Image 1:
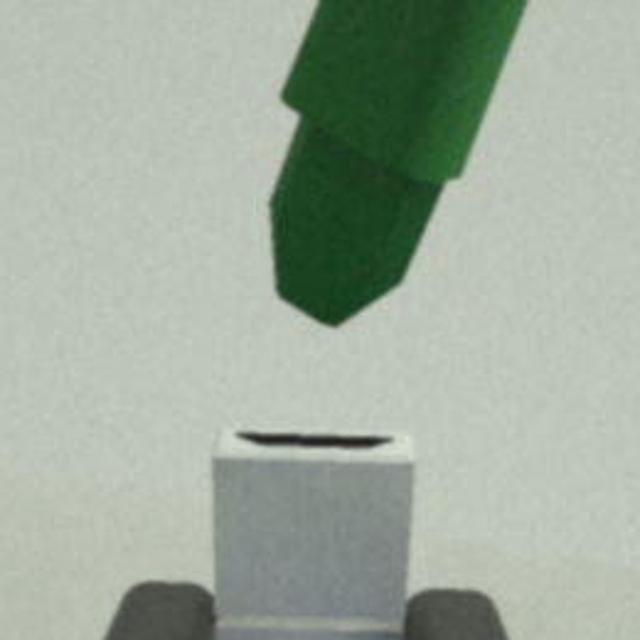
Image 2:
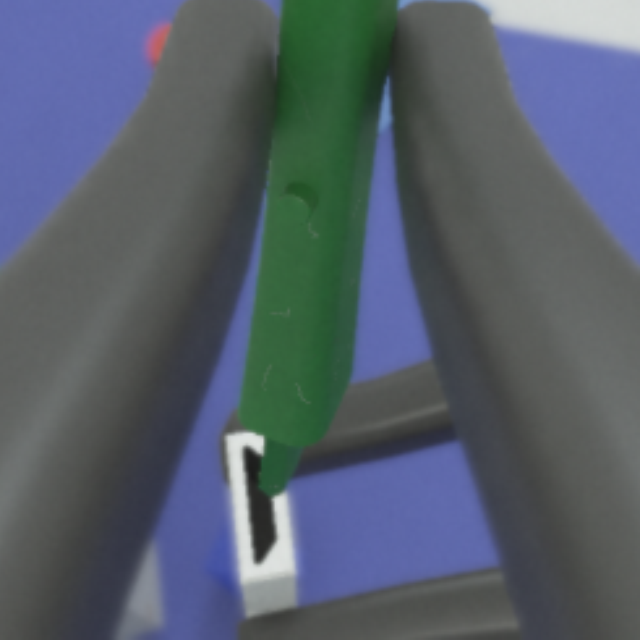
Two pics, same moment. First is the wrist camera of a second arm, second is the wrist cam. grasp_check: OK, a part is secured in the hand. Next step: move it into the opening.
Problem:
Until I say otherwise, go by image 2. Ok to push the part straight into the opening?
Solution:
Not yet. Swing the part's rear end 6° left and 20° toward the camera, pivoting on its tip. Roll it 29° counterclockwise, as seen from its rear end. Move the part 2.6 mm left and 0.9 mm away from the camera. Then push it straight in.
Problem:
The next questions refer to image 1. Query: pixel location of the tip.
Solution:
x=302, y=310
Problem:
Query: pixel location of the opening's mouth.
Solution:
x=314, y=440
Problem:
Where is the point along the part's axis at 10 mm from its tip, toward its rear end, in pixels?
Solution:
x=359, y=167
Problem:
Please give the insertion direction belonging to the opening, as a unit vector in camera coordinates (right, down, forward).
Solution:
[-0.05, 0.88, 0.48]
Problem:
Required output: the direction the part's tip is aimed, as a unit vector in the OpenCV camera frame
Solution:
[-0.38, 0.75, 0.54]
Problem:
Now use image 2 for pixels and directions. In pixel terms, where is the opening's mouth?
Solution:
x=260, y=502
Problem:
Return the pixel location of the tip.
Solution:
x=286, y=477
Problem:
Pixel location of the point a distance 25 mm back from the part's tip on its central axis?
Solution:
x=309, y=283
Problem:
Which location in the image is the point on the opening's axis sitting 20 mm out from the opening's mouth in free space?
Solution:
x=254, y=436
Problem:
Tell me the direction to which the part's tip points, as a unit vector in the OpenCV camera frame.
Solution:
[-0.14, 0.82, 0.56]
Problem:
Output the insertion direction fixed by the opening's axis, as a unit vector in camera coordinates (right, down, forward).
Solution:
[-0.09, 0.57, 0.81]
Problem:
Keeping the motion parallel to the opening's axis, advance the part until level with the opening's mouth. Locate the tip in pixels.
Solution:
x=287, y=508
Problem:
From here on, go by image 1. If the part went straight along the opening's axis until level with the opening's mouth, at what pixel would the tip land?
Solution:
x=300, y=454
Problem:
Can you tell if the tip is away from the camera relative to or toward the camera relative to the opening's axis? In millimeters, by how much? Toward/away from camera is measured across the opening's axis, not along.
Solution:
2.6 mm toward
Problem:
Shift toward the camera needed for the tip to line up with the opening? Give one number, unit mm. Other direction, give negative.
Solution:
-2.6
